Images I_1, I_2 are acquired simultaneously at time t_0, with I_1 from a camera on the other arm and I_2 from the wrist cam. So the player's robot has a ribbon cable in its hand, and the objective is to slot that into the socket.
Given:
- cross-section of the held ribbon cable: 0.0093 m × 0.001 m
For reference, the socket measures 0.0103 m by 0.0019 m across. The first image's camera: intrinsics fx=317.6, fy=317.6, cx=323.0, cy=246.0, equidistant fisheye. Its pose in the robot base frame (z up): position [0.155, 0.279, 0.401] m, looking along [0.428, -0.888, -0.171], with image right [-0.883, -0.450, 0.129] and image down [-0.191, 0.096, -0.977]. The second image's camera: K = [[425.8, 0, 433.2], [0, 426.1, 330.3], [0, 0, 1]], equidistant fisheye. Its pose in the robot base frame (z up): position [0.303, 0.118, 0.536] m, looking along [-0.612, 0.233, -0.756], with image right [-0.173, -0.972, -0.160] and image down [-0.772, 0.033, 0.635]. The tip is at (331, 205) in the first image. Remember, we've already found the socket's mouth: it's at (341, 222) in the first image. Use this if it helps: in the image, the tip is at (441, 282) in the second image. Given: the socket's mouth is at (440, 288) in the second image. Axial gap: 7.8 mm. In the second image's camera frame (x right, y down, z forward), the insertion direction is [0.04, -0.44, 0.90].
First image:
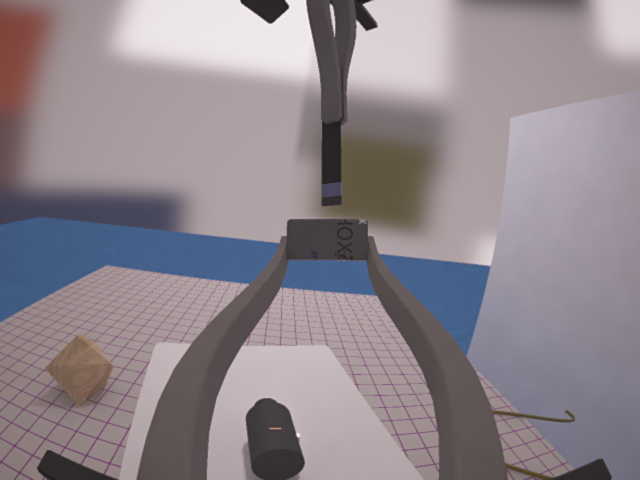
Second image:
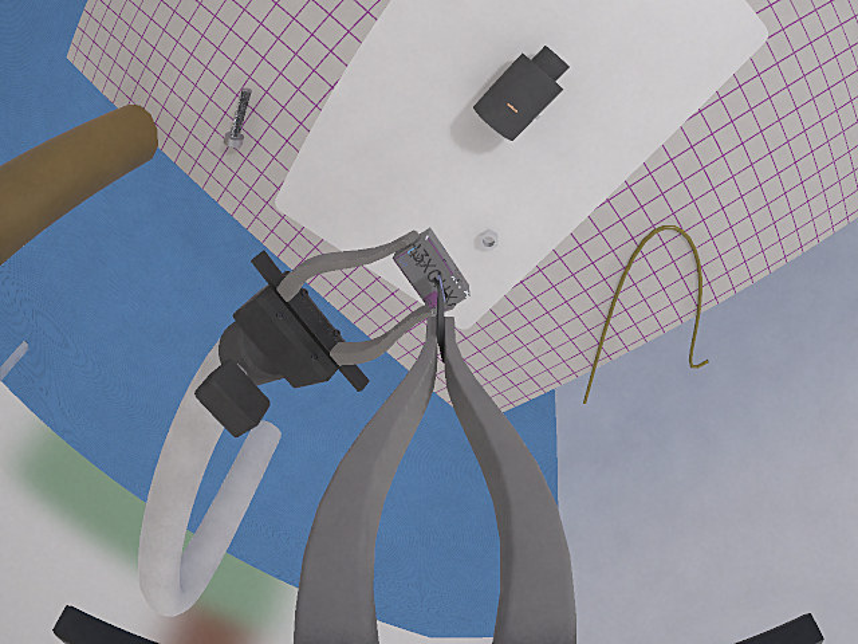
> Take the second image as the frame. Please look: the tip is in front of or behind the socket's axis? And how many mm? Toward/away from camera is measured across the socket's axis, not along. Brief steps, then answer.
The second image: tip at (441, 282), socket at (440, 288)
The first image: tip at (331, 205), socket at (341, 222)
Let g be the gap along the axis, d the offset away from the second image's camera, and s the offset to the right in the second image
s ≈ 0.3 mm
In the second image it looks -2.2 mm out along the axis: 0.35 g + 0.94 d = -2.2
In the first image it looks 7.2 mm out along the axis: 0.99 g + 0.08 d - 0.12 s = 7.2
Solving: g = 7.7 mm, d = -5.2 mm
Answer: 5.2 mm in front

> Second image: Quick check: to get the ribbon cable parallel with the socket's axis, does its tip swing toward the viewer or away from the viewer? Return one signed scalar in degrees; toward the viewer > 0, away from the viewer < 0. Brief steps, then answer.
Tip at (441, 282)
50 mm back along its center line: (440, 338)
If it were straight, that would be at (437, 341)
The difference has a component of 2.6 px toward the viewer
At about 3.04 px/mm, that's 2.6 / 3.04 = 0.9 mm
Its back end leans asin(0.9 / 50) = 1° that way, so its tip points away from the viewer
Answer: 1

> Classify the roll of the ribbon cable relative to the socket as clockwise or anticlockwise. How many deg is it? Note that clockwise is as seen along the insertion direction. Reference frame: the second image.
22° clockwise

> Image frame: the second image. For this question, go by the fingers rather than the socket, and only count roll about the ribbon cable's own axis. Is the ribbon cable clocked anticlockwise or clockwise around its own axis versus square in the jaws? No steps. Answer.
anticlockwise

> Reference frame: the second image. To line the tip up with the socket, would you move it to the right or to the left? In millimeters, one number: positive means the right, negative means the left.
-0.3

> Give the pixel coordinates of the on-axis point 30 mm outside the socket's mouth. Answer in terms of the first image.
(340, 154)

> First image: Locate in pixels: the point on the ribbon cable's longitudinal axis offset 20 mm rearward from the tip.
(331, 162)

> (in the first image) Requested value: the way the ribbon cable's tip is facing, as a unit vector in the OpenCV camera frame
[0.00, 1.00, -0.09]

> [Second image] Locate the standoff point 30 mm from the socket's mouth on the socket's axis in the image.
(438, 318)

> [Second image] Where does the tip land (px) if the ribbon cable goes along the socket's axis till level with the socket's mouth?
(441, 276)

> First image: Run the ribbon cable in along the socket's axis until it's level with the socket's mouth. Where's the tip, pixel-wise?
(331, 223)

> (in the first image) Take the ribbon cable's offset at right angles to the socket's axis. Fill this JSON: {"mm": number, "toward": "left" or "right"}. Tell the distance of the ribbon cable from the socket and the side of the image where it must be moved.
{"mm": 4.1, "toward": "right"}

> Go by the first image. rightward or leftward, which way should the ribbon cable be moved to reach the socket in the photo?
rightward
